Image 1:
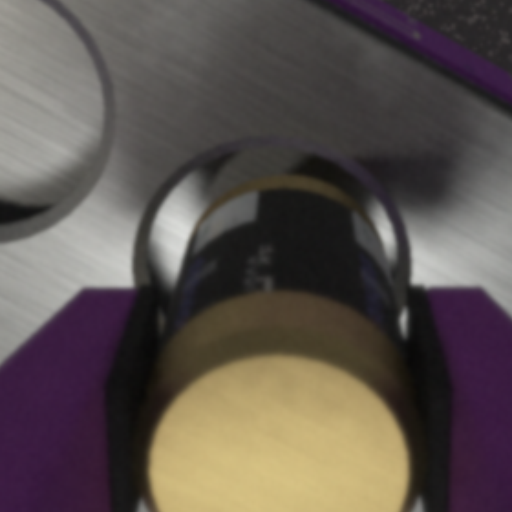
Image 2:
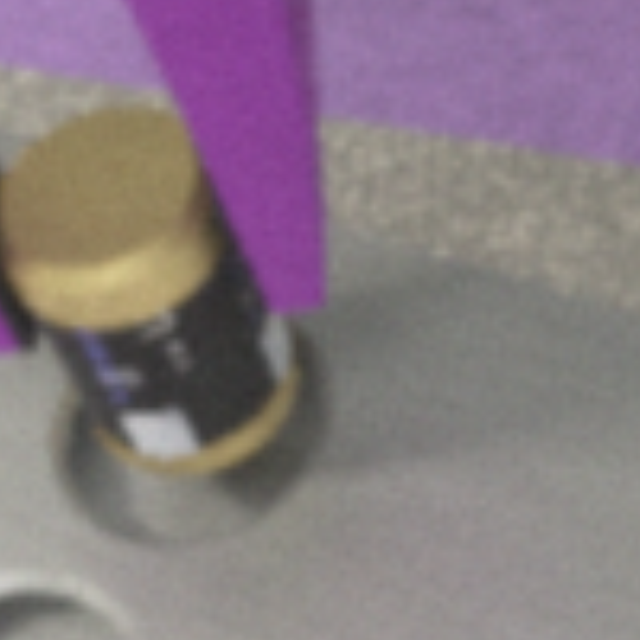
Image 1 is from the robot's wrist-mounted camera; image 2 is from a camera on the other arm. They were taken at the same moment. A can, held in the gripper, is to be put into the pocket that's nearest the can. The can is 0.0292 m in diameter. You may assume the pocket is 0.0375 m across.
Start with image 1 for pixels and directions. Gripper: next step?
It's lined up and straight, so guide it straight in.
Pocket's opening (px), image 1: [271, 270]
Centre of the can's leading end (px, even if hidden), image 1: [285, 266]
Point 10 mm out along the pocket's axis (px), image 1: [269, 300]
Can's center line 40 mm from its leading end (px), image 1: [280, 424]
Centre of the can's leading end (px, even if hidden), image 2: [196, 393]
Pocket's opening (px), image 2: [188, 420]
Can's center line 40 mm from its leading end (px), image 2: [115, 226]
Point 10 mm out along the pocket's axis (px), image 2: [169, 382]
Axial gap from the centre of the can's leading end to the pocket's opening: 3.3 mm
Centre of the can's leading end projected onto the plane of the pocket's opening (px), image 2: [202, 406]
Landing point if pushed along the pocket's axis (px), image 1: [285, 257]
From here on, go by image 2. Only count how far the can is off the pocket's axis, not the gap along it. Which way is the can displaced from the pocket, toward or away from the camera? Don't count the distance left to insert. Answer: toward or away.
away
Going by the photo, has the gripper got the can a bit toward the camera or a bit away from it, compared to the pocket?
A bit away from the camera, 1.1 mm.
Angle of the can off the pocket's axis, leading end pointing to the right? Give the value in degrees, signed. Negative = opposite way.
0
